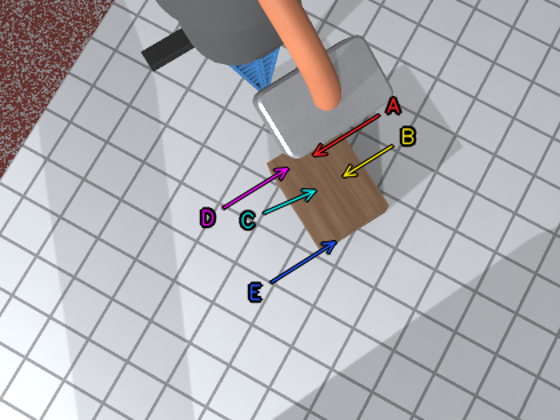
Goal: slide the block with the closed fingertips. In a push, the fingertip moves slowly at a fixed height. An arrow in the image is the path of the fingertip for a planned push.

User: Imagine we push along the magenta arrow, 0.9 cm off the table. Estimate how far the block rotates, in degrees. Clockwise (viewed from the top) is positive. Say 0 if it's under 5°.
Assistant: 17
